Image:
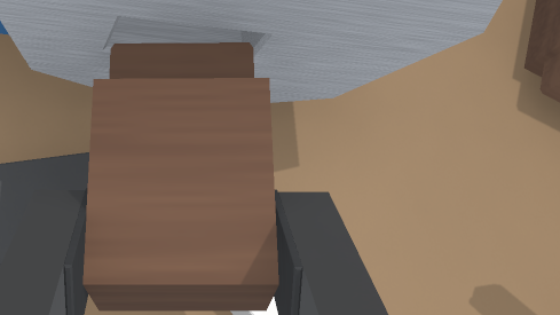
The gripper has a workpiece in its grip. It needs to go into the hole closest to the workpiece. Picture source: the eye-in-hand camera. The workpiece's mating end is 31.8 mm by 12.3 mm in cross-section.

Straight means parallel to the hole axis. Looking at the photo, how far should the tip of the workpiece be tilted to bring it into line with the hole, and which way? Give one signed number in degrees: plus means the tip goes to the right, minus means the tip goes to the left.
-2°
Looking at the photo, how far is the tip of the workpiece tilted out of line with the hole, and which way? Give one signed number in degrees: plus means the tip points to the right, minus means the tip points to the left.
2°
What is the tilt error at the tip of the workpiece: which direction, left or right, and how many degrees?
Right, 2°
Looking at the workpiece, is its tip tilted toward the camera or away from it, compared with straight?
away
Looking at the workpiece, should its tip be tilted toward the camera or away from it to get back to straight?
toward
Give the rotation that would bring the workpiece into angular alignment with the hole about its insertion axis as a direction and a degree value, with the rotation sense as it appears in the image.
clockwise 18 deg
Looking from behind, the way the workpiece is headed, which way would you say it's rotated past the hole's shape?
Counterclockwise.
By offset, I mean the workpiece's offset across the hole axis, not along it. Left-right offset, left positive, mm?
1.1 mm
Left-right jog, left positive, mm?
-1.1 mm
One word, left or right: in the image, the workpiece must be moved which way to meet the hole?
right
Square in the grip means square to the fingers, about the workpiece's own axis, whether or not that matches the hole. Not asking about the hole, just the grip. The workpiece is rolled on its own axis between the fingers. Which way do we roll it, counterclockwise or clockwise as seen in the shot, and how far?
Clockwise, 2°
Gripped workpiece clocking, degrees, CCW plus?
+2°
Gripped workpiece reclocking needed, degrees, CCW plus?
-2°
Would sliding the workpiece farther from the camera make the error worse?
Yes
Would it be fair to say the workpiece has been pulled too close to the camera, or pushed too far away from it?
pushed
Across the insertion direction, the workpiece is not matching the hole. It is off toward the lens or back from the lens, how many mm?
Back from the lens, 2.0 mm.
